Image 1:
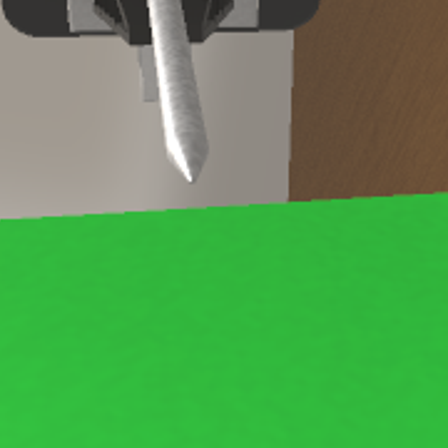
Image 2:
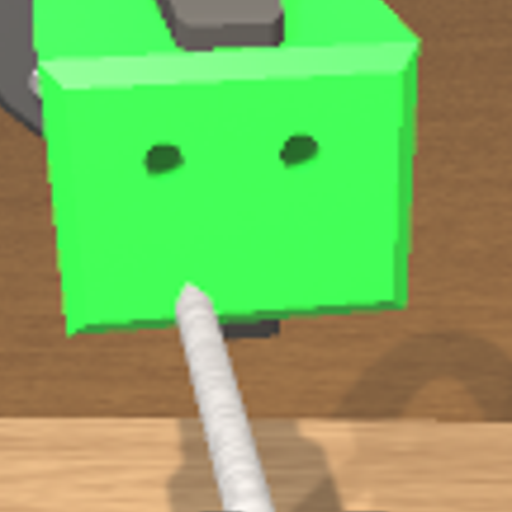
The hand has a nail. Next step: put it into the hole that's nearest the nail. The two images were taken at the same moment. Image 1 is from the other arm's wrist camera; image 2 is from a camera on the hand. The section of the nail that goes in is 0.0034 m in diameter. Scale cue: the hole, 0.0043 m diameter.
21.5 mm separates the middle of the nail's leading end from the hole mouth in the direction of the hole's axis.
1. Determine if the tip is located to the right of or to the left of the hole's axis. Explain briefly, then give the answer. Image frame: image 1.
Tip at x=192, y=181, hole at x=147, y=357
Gap along the axis ≈ 21.5 mm
Pushed straight in, it lands at x=219, y=350
Its miss has a component of 72.1 px right
Scale that way ≈ 16.26 px/mm
Offset = 72.1 / 16.26 = 4.4 mm
So: right
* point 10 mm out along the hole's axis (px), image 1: x=141, y=267
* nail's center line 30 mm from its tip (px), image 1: x=169, y=35
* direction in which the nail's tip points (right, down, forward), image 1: [0.12, 0.52, -0.85]
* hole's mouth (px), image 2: x=163, y=162
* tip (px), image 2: x=187, y=285
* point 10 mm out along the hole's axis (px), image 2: x=173, y=196
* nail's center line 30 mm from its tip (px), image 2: x=231, y=444
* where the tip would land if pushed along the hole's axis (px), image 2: x=165, y=203
